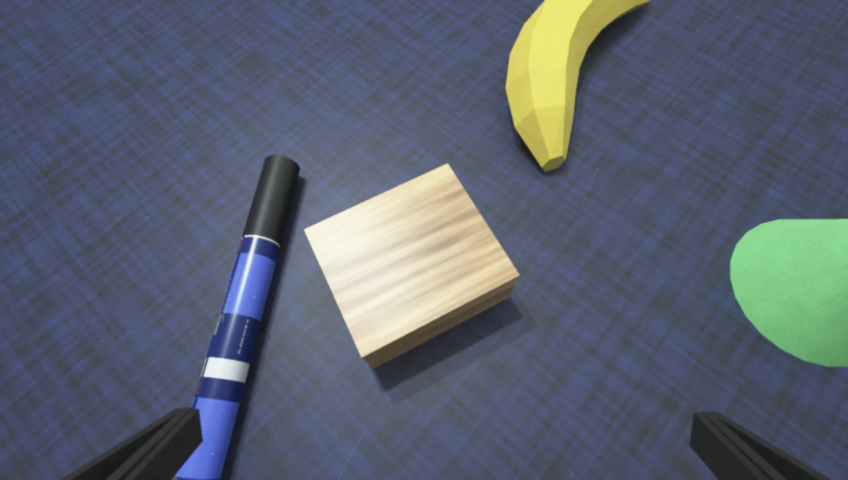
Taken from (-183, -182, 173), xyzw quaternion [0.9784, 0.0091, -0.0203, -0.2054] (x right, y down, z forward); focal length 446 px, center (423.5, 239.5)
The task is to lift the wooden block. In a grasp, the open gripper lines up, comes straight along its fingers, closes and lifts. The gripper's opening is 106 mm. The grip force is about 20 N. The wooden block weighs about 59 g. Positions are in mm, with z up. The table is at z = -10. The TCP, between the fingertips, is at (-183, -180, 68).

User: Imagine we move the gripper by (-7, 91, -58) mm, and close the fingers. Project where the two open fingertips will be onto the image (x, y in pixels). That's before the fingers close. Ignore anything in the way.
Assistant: (301, 194) and (554, 192)

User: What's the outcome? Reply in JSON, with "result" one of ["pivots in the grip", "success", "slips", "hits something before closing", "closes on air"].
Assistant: {"result": "slips"}

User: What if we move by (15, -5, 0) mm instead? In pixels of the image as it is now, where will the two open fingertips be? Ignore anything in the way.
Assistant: (263, 449) and (767, 454)

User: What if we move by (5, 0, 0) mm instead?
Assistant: (225, 424) and (716, 429)
